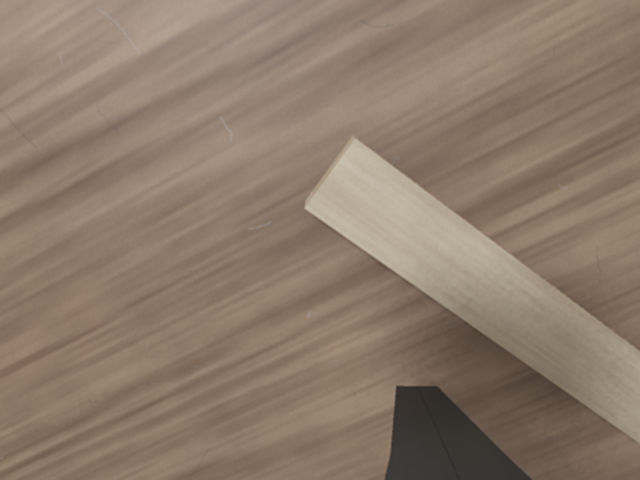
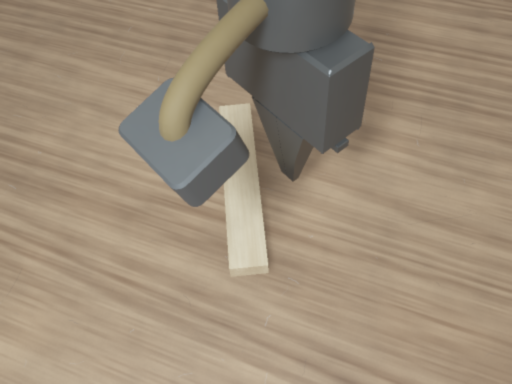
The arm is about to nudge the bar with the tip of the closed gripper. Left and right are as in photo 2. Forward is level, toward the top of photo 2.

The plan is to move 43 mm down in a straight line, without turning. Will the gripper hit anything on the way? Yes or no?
Yes
